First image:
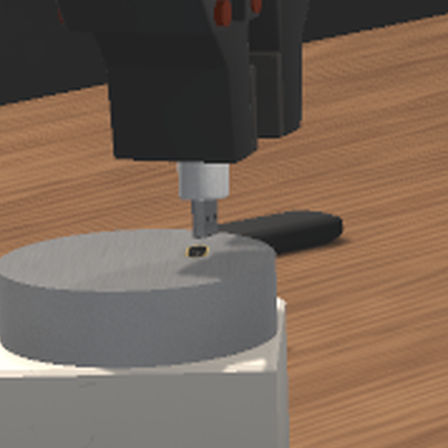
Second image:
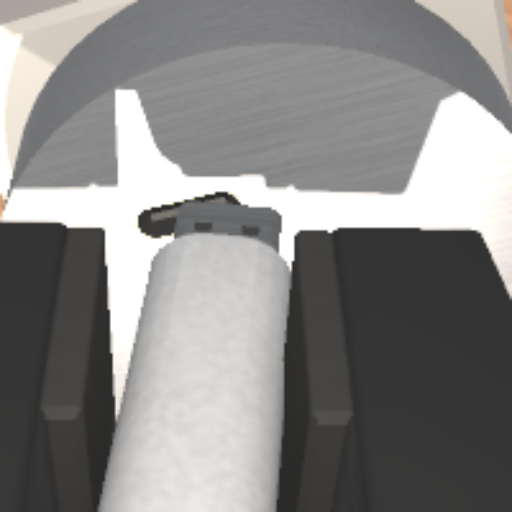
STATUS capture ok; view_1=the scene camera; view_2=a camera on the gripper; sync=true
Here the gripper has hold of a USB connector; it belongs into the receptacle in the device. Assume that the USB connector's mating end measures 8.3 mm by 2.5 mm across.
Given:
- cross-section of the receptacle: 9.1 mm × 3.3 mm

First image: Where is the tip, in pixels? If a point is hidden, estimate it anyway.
(205, 236)

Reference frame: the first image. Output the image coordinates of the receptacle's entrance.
(197, 251)

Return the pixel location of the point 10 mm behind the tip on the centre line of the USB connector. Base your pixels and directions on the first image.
(203, 180)

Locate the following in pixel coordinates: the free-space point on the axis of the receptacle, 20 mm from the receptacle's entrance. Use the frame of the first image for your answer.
(193, 143)

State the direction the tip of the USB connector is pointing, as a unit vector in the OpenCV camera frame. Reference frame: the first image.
[0.03, 0.98, 0.21]

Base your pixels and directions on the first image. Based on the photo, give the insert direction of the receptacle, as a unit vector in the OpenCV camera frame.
[0.04, 0.95, 0.31]

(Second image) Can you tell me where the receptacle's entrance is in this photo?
(188, 214)

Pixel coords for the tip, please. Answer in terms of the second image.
(230, 214)

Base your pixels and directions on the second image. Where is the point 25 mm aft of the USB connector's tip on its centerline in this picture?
(194, 464)

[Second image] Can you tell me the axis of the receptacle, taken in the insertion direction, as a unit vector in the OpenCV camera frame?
[0.03, -0.66, 0.75]

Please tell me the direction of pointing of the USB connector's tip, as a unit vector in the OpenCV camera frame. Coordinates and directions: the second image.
[0.13, -0.68, 0.73]

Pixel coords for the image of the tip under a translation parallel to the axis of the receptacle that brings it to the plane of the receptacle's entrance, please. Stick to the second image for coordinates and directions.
(229, 186)

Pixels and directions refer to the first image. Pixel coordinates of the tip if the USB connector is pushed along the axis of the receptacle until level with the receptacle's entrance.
(206, 256)

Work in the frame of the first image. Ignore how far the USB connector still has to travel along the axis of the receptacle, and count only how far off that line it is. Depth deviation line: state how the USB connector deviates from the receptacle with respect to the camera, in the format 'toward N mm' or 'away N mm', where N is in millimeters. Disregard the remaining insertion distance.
toward 4 mm

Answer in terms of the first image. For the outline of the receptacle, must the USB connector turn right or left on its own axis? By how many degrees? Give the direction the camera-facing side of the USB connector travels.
Right, 18 deg

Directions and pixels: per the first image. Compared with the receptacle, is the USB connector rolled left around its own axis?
Yes

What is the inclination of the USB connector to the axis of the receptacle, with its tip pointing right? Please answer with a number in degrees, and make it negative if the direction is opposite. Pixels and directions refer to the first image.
-1

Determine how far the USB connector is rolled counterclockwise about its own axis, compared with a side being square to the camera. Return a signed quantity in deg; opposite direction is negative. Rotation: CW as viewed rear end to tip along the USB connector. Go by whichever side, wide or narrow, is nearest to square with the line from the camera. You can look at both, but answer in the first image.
-21

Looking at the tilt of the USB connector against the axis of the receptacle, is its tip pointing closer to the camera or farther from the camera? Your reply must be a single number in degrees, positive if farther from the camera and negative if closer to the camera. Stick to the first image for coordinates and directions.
-6

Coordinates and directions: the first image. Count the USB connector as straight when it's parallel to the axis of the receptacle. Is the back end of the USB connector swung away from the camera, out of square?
Yes

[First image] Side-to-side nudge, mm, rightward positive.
-2 mm

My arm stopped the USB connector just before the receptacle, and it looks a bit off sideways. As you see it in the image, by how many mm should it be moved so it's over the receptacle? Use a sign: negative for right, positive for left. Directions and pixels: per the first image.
+2 mm

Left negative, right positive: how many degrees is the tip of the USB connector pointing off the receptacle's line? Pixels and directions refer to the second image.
6°

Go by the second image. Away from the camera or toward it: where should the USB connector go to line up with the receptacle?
Away from it

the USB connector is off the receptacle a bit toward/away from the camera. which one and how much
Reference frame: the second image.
toward, 3 mm
